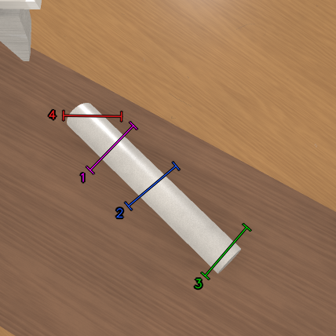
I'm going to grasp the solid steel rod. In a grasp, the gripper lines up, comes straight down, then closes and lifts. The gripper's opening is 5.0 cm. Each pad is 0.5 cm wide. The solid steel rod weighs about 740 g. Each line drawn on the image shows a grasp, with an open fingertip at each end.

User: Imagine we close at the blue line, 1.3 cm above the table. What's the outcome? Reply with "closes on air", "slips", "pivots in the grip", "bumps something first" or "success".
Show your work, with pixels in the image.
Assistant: Open fingertips: [128, 206] and [176, 166]
Way in: clear.
The fingers overlap it by 1.3 cm from their tips.
Width at the pads: 2.6 cm
Once gripped, the pads press on it about 5° from head-on.
Weight: about 740 g
Center of mass: [151, 185], 0.1 cm horizontally from the middle of where it's gripped
The pads can hold that.
Answer: success
